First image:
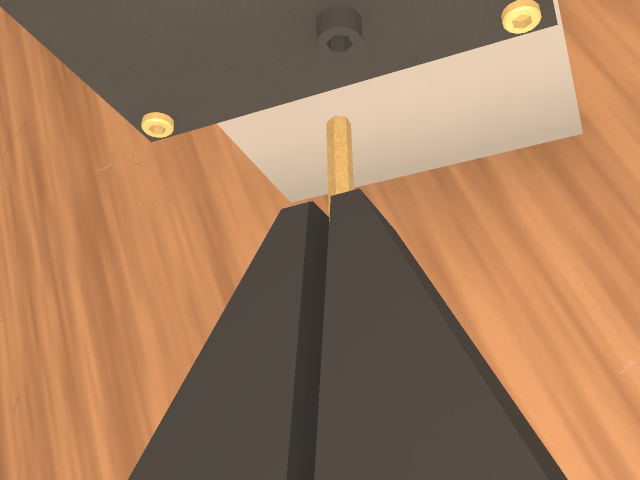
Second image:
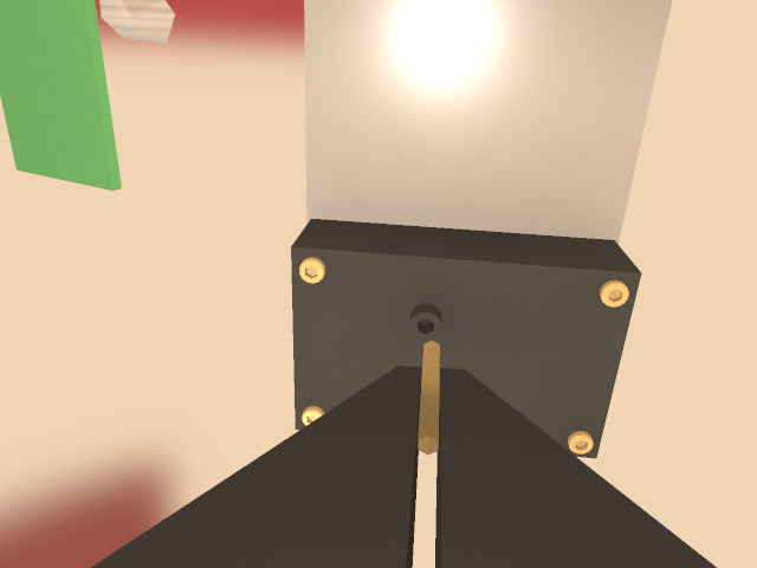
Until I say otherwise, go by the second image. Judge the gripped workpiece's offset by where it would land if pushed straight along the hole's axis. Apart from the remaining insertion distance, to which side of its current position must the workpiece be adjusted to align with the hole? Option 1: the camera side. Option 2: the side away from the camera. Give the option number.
2

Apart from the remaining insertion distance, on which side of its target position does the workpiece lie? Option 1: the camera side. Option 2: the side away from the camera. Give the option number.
1

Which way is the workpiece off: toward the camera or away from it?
Toward the camera, 2 mm.

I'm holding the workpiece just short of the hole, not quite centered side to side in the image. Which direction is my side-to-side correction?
Leftward.

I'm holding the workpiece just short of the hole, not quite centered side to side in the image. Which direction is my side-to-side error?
Rightward.
